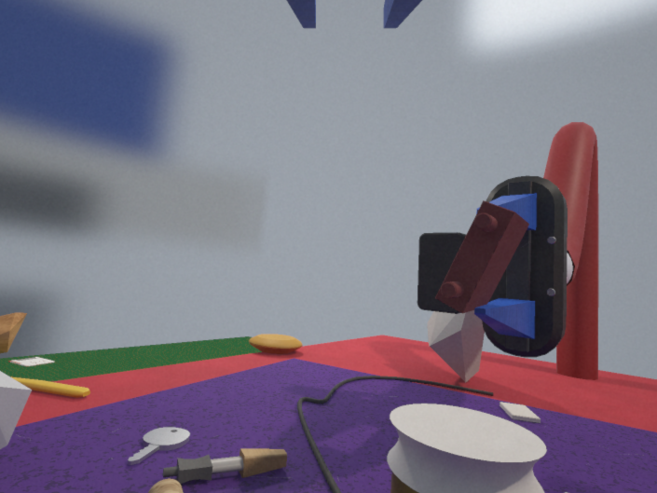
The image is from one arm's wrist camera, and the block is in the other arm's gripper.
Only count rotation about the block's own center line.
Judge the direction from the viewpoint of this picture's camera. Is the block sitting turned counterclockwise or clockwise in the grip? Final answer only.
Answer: clockwise
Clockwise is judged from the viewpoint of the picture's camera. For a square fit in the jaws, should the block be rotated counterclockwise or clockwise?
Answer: counterclockwise
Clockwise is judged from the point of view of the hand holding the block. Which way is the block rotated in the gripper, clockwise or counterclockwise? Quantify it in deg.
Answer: counterclockwise, 24 deg
